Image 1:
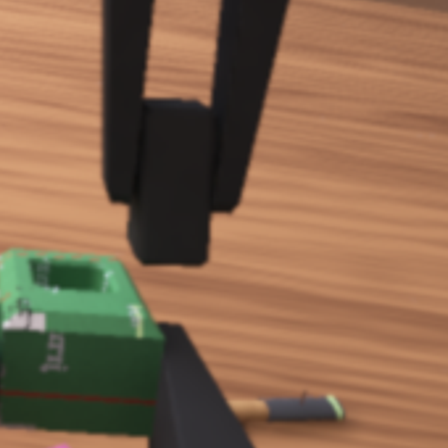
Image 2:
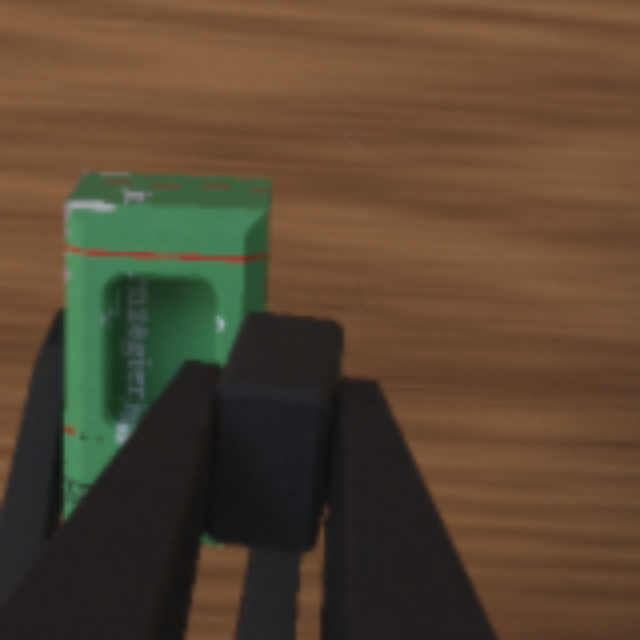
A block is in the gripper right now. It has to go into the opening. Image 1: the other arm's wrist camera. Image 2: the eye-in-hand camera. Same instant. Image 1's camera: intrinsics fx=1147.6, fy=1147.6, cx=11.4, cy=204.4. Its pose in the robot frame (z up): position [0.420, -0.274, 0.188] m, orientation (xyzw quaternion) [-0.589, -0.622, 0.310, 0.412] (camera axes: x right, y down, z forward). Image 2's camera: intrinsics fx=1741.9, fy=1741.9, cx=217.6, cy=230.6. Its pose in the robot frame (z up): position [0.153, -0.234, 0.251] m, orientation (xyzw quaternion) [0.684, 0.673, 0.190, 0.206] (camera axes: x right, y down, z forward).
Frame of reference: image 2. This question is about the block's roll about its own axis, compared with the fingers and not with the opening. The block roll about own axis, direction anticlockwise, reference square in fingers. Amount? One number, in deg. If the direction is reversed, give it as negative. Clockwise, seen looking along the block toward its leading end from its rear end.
+1.6

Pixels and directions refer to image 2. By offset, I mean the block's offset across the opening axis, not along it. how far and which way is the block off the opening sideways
14 mm right

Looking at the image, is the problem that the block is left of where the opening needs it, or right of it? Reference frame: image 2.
It's right of it.

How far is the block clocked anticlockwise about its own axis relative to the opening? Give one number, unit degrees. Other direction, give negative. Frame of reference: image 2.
-2.2

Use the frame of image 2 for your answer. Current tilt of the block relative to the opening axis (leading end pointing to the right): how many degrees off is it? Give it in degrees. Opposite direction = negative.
+3.5

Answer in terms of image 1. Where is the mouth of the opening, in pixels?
[72, 274]

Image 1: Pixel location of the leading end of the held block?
[165, 254]

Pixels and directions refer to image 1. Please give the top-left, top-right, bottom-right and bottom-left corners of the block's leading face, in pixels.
[131, 243], [188, 244], [203, 267], [141, 265]

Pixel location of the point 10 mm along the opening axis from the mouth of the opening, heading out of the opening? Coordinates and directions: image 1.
[78, 212]

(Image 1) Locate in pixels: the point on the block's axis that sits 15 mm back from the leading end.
[170, 159]

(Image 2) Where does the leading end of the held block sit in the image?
[288, 386]

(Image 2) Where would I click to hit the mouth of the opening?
[161, 355]

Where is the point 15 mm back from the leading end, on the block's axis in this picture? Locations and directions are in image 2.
[274, 438]

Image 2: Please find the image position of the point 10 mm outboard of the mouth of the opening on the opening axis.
[152, 387]

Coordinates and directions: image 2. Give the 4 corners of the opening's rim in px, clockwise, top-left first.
[109, 277], [217, 282], [213, 432], [107, 427]

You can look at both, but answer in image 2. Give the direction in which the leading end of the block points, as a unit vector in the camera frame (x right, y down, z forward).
[0.13, -0.26, 0.96]

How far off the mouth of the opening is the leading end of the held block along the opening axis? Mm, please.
5 mm

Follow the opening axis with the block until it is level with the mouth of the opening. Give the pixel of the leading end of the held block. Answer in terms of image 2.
[289, 371]

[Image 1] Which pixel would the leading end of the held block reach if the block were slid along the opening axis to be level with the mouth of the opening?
[162, 282]
